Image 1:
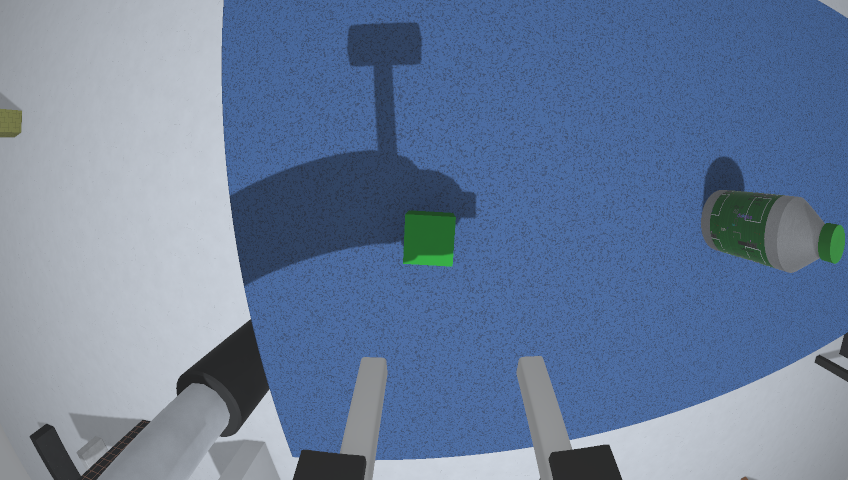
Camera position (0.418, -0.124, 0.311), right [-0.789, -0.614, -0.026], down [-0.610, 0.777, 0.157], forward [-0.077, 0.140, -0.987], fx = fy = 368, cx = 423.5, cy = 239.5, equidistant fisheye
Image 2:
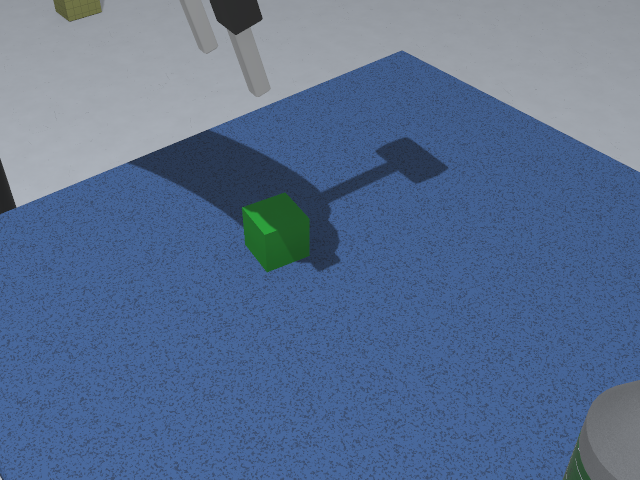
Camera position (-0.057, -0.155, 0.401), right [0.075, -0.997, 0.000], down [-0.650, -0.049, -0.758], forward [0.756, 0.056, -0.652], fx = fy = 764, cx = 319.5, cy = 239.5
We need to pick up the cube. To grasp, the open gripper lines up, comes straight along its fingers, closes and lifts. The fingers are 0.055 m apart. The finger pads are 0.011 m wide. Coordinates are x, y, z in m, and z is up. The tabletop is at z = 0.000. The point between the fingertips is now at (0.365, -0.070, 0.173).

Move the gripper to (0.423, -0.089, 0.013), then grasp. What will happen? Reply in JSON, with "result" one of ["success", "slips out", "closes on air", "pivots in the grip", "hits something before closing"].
{"result": "hits something before closing"}

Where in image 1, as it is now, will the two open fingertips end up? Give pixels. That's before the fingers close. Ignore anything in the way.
(369, 211) and (436, 211)

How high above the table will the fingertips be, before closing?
0.013 m

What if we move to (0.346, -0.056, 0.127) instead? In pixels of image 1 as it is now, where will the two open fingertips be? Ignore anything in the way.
(409, 361) and (507, 360)

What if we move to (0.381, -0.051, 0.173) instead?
(333, 371) and (460, 374)

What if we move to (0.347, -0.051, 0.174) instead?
(394, 414) and (516, 412)

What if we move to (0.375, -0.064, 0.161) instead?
(365, 349) and (486, 350)
